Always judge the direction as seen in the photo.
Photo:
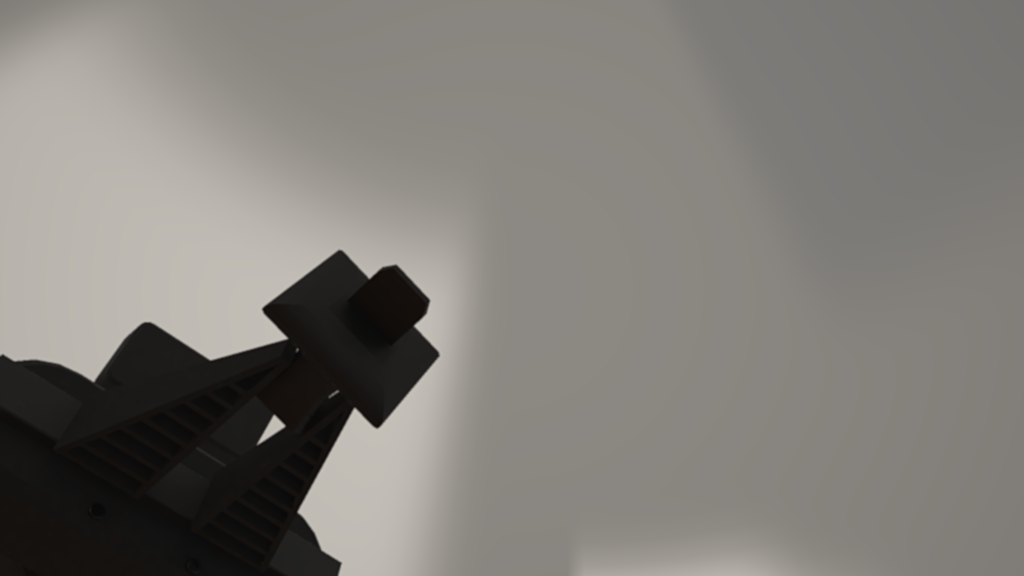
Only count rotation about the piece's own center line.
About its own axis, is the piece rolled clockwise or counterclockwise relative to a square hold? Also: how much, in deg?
clockwise, 19°

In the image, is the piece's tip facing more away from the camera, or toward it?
toward

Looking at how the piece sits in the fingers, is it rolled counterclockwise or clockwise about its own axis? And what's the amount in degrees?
clockwise, 19°
